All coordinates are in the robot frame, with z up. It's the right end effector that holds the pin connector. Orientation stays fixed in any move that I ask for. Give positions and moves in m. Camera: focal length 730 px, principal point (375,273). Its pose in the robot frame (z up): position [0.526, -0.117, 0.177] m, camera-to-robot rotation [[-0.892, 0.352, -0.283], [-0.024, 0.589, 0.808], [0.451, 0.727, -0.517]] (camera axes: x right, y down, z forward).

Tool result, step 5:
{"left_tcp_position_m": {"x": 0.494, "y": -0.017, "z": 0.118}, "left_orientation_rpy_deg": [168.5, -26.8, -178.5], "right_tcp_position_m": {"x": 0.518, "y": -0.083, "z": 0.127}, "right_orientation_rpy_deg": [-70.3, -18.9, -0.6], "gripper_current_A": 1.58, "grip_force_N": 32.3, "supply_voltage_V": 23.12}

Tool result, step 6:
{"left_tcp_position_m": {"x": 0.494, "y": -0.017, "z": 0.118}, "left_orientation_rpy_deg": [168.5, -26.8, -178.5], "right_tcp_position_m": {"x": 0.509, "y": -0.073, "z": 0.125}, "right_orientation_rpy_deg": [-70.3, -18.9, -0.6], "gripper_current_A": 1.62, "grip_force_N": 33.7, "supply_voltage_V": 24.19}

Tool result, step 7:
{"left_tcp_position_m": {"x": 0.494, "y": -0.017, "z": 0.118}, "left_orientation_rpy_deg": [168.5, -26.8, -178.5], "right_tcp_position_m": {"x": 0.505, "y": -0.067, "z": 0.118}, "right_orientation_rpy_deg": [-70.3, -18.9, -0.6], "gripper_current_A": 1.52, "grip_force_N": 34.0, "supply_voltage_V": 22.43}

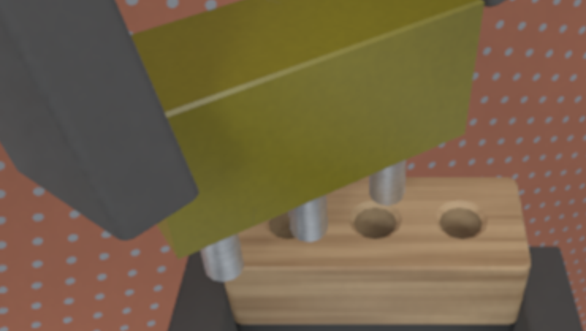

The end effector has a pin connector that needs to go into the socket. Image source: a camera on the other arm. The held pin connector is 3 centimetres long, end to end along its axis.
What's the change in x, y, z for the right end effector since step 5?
{"x": -0.013, "y": 0.016, "z": -0.009}
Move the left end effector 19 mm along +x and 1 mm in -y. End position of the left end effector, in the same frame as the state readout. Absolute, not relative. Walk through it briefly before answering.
Now at {"x": 0.494, "y": -0.017, "z": 0.118}
Move by {"x": 0.019, "y": -0.001, "z": 0.000}
x: 0.494 + 0.019 = 0.513
y: -0.017 - 0.001 = -0.018
z: 0.118 + 0.000 = 0.118
Answer: {"x": 0.513, "y": -0.018, "z": 0.118}
